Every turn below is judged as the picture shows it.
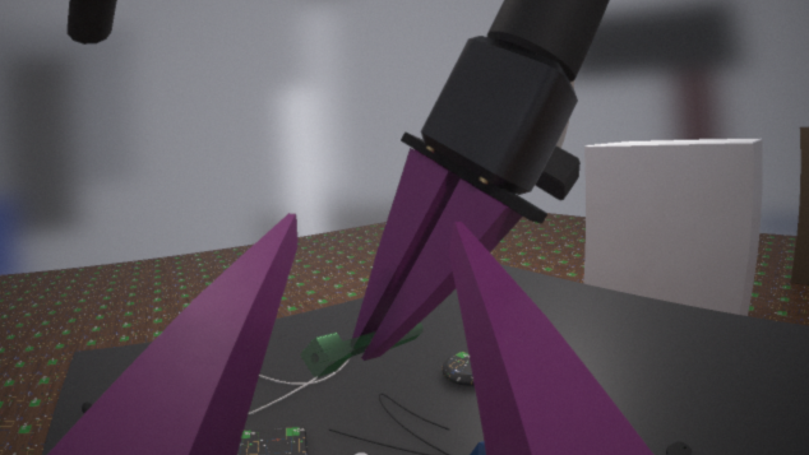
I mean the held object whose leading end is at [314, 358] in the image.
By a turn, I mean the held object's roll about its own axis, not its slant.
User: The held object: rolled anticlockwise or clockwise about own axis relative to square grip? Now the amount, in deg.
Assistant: 11.5° clockwise
